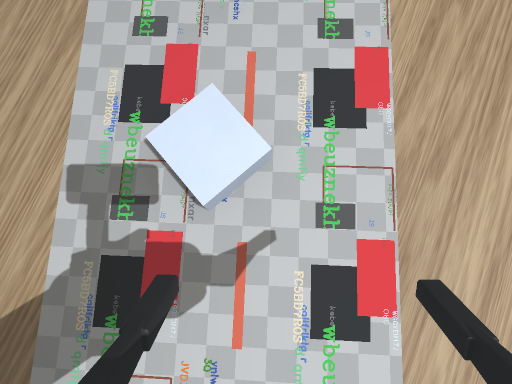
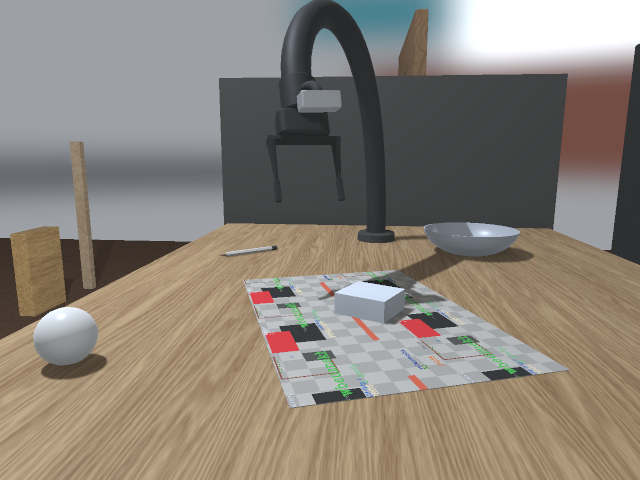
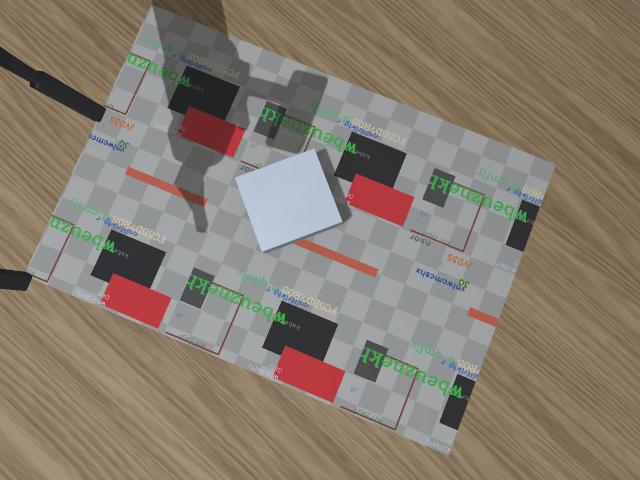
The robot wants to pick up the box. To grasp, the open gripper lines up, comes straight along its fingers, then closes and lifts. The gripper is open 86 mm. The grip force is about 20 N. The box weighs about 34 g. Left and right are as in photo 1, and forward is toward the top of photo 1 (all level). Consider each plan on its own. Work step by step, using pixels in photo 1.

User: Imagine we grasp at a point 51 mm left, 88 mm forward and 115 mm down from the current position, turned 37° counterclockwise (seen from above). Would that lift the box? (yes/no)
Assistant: Open fingertips: [168, 184] and [259, 118]
Their height above the table: 25 mm
Way in: clear.
The fingers overlap it by 4 mm from their tips.
Width at the pads: 66 mm
Once gripped, the pads press on it about 5° from head-on.
Weight: about 34 g
Center of mass: [211, 148]
The pads can hold that.
Answer: yes

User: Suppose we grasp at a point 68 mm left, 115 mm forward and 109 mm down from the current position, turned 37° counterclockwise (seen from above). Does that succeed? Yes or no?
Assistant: Open fingertips: [145, 147] and [237, 83]
Their height above the table: 31 mm
Way in: clear.
Between the pads: nothing. They close 3 mm short of it.
Answer: No

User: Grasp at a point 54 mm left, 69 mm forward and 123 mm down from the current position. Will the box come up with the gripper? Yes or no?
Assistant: Open fingertips: [156, 176] and [266, 177]
Their height above the table: 18 mm
Way in: clear.
The fingers overlap it by 12 mm from their tips.
They meet a corner or a slope.
That's too steep for friction to hold.
Answer: No

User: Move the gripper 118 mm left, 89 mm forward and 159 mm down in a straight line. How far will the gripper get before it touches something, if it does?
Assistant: Path of the gripper's tip: [295, 285] to [148, 165]
Height above the table: 141 mm to -18 mm
After 153 mm, a finger hits the box at [227, 185].
Answer: About 153 mm

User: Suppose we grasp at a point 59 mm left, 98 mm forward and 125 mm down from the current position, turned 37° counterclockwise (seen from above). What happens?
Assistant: Open fingertips: [161, 174] and [249, 113]
Their height above the table: 16 mm
Way in: clear.
The fingers overlap it by 14 mm from their tips.
Width at the pads: 67 mm
Once gripped, the pads press on it about 5° from head-on.
Weight: about 34 g
Center of mass: [211, 148]
The pads can hold that.
Answer: It's held firmly, and lifts cleanly.
